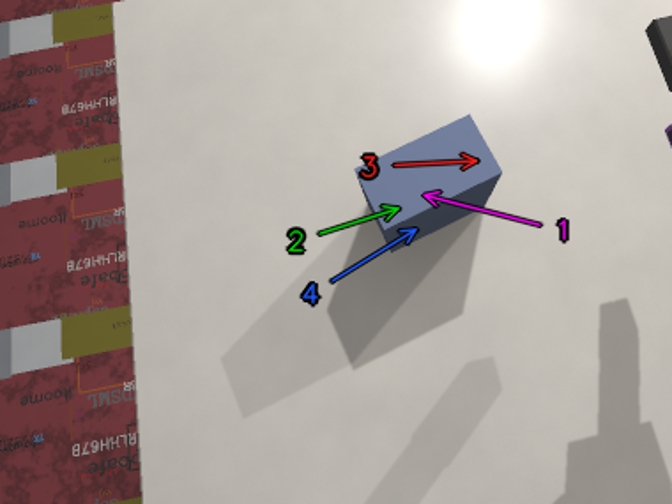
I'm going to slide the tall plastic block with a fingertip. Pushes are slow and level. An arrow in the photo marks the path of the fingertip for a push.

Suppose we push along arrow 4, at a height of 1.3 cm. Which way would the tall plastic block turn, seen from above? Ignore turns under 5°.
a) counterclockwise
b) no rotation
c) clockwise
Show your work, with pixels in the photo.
The push goes from (332, 281) to (415, 229).
In the photo, it goes mostly right.
The center of mass is at (426, 190). Projected to the push's height, it's at (426, 200).
The push's line passes below the center of mass.
Pushing right, below the center of mass, turns it counterclockwise.
Answer: a
